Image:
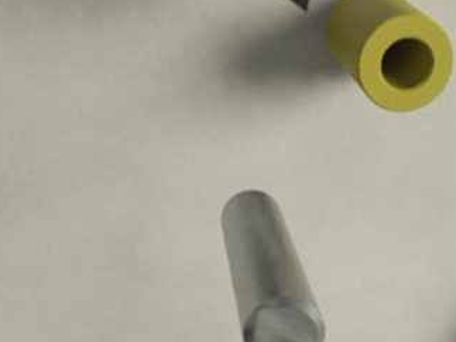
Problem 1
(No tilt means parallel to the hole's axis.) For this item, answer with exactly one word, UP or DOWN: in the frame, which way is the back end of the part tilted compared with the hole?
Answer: UP
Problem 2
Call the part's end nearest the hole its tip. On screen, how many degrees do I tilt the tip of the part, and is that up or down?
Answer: 6°, up
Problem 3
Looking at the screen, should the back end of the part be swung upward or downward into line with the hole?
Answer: downward
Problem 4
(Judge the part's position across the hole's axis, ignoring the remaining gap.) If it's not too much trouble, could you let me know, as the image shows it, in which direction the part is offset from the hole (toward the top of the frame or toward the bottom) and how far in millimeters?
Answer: Toward the bottom of the frame, 16.6 mm
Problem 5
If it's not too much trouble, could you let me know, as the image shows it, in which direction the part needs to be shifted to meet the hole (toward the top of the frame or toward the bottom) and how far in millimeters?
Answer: Toward the top of the frame, 16.6 mm
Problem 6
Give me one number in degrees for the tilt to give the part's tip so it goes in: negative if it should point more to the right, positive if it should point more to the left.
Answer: +2°
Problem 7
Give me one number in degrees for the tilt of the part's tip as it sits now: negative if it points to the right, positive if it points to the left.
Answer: -2°
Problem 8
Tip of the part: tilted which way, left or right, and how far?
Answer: 2° to the right
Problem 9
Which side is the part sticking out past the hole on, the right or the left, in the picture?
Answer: left
